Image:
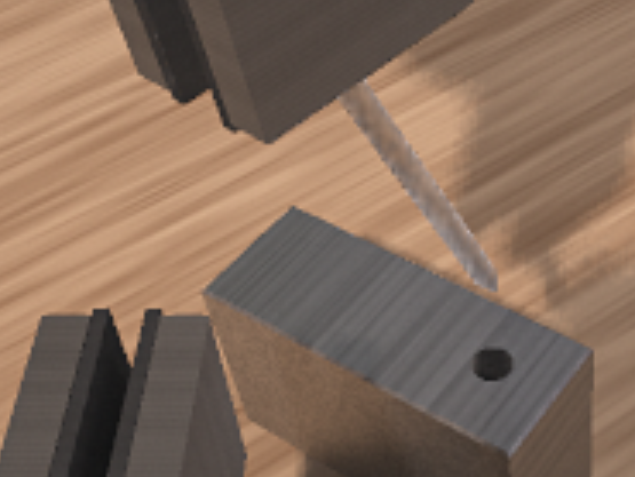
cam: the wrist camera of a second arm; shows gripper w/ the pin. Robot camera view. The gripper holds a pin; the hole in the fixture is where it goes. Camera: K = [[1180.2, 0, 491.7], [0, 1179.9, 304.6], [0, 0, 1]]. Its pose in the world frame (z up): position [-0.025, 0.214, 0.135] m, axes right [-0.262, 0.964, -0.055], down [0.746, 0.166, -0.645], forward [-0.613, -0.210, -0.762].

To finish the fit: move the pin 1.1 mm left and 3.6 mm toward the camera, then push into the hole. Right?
No. Tilt the pin's top 15° right and 15° away from the camera, pivoting on its tip. Then make that move, and push it straight in.
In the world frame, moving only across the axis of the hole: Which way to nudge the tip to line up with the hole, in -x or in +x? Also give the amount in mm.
+x, 3.7 mm
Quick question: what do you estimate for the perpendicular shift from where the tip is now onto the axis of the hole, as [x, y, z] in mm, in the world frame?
[3.7, 0.2, 0.0]
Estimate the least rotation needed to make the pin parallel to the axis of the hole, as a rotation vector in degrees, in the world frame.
[-9, -19, 0]
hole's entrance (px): (492, 364)
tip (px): (495, 290)
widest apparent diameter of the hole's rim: 43 px
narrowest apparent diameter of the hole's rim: 34 px
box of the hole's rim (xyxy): [471, 347, 513, 381]
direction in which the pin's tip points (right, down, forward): [0.29, 0.39, 0.87]
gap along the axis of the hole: 8.6 mm
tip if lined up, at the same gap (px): (488, 315)
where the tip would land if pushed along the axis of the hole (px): (499, 339)
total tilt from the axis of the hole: 21°
